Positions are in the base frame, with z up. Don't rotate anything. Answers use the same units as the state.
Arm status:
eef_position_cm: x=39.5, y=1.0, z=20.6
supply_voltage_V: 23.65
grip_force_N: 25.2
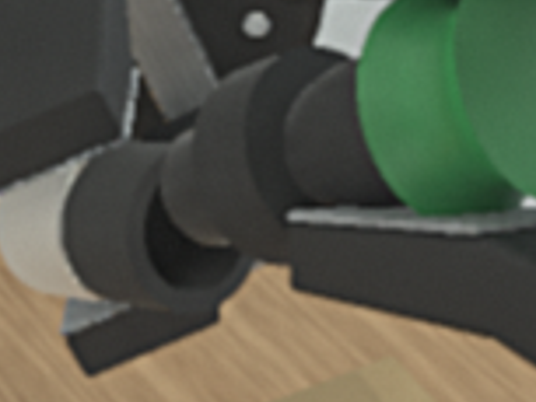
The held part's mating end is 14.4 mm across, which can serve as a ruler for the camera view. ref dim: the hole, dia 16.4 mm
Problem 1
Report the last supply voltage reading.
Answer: 23.65 V
